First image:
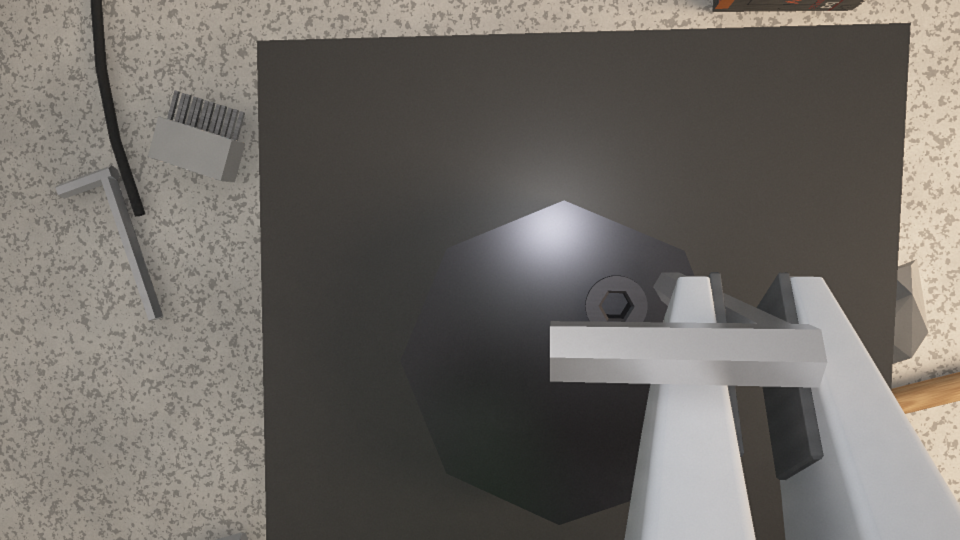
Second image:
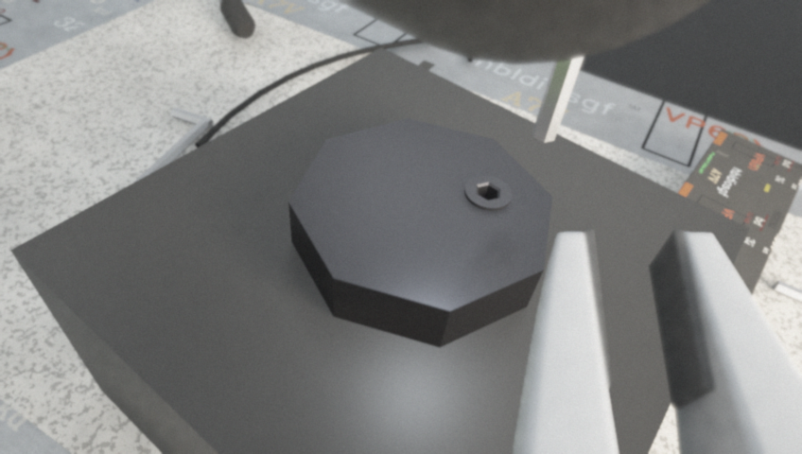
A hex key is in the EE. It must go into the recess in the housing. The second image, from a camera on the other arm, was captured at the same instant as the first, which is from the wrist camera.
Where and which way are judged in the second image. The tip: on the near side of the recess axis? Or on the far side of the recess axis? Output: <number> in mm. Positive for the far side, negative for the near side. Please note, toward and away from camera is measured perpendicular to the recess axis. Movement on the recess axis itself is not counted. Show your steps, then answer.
Tip at (543,136), recess at (488,191)
Gap along the axis ≈ 20.5 mm
Pushed straight in, it lands at (523,192)
Its miss has a component of 8.5 px to the far side
Scale that way ≈ 2.25 px/mm
Offset = 8.5 / 2.25 = 3.8 mm
=> 3.8
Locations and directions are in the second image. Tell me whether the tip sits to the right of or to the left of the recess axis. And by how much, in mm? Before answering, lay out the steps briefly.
Tip at (543,136), recess at (488,191)
Gap along the axis ≈ 20.5 mm
Pushed straight in, it lands at (523,192)
Its miss has a component of 33.6 px right
Scale that way ≈ 3.47 px/mm
Offset = 33.6 / 3.47 = 9.7 mm
=> Right, 9.7 mm
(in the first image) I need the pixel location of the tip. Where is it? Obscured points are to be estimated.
(669,286)
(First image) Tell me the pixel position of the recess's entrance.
(616,306)
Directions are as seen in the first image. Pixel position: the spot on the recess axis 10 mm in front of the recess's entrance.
(621,312)
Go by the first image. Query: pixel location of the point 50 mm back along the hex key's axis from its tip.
(742,331)
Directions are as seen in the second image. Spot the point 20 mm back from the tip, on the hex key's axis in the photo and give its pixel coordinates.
(565,69)
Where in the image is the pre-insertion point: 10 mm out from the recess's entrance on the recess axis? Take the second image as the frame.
(496,165)
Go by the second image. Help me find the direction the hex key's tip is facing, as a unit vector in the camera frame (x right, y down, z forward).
[-0.08, 0.68, 0.73]
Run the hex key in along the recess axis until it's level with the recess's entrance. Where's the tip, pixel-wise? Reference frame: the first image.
(652,277)
